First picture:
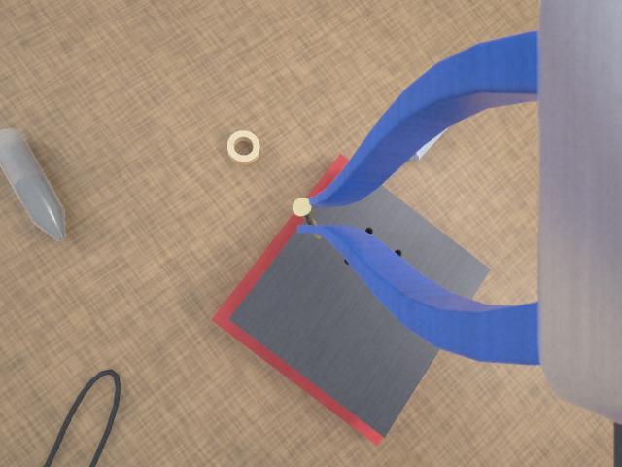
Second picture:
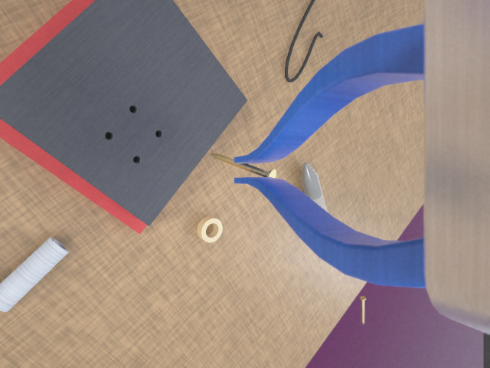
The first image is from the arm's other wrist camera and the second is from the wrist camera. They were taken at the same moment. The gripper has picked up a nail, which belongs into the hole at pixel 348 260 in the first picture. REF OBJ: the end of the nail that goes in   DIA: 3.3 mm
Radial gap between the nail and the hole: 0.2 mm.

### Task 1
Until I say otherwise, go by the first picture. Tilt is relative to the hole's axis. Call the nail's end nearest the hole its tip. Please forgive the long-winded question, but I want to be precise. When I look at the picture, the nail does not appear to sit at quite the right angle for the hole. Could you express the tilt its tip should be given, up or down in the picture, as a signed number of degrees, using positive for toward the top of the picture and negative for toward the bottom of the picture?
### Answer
+9.9°
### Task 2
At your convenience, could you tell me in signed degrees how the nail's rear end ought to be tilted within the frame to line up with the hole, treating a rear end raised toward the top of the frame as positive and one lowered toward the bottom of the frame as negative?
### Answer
-9.9°
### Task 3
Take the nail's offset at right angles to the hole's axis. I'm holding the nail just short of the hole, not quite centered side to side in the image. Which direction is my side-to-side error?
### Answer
Leftward.
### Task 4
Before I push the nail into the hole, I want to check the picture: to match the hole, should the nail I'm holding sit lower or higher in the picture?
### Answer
lower
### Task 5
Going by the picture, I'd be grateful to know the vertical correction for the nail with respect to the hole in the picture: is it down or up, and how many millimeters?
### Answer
Down, 8.0 mm
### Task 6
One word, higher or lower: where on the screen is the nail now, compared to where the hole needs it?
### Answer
higher
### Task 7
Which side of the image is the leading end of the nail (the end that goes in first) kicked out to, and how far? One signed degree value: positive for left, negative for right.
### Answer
-19.0°
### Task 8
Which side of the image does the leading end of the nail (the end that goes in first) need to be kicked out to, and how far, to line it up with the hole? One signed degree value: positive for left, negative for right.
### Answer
19.0°
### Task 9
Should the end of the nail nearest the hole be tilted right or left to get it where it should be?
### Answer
left
